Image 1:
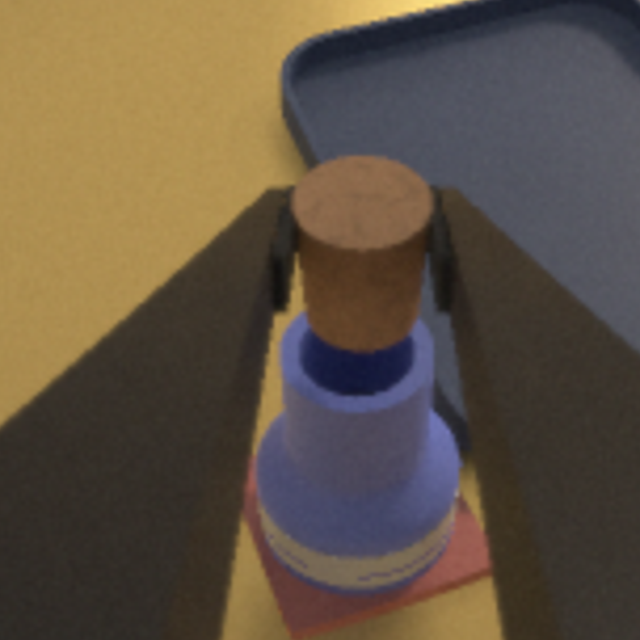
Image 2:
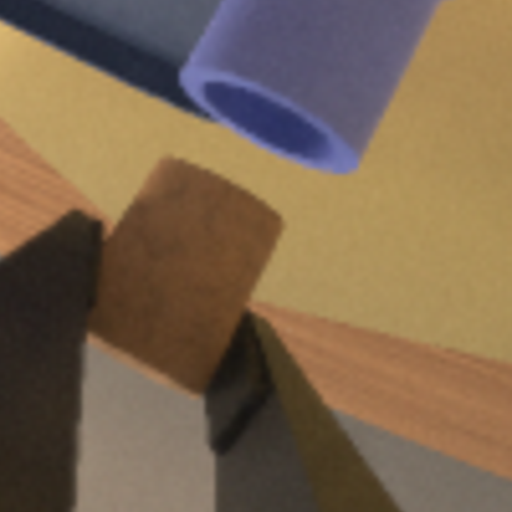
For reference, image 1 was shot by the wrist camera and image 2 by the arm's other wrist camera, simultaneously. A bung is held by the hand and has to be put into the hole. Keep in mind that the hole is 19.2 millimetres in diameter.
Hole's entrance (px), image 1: [356, 351]
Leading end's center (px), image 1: [362, 308]
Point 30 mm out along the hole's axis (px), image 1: [356, 223]
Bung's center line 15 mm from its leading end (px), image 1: [362, 243]
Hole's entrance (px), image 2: [268, 122]
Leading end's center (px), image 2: [221, 193]
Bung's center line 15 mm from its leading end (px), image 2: [162, 298]
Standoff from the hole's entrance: 11.1 mm
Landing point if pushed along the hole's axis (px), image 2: [263, 118]
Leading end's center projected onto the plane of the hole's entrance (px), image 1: [362, 351]
